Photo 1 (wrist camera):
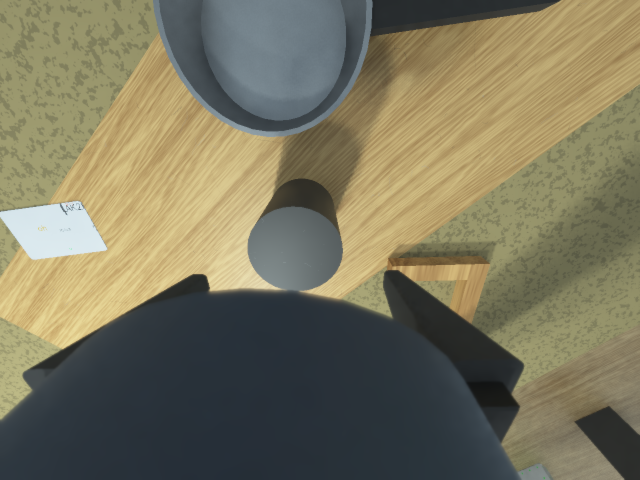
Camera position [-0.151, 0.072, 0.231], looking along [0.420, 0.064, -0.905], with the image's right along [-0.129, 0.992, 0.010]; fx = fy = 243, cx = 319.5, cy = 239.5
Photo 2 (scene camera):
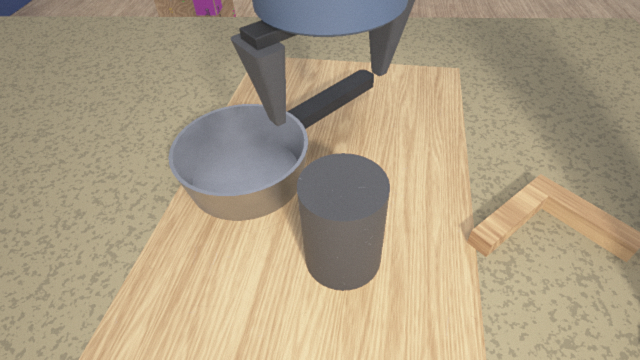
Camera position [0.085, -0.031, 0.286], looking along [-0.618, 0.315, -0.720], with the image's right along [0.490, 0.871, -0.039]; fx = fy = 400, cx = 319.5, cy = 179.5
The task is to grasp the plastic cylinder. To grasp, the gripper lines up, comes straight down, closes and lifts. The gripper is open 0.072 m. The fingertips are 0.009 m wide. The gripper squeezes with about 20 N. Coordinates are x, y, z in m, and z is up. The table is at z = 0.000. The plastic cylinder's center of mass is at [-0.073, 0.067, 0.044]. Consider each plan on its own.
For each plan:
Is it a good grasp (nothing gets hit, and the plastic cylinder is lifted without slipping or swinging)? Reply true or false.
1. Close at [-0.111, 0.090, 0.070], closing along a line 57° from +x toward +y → false
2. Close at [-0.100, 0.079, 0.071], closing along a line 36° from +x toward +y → false
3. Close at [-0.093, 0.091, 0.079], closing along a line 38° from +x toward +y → false
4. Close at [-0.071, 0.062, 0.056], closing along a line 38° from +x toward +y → true
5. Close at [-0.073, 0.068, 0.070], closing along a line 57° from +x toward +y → true
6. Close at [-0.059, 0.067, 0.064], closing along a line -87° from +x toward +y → true
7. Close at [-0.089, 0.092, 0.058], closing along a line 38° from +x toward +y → false
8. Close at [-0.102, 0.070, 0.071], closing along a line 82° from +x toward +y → false
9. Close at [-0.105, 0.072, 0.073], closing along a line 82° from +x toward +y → false
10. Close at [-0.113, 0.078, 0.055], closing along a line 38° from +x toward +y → false
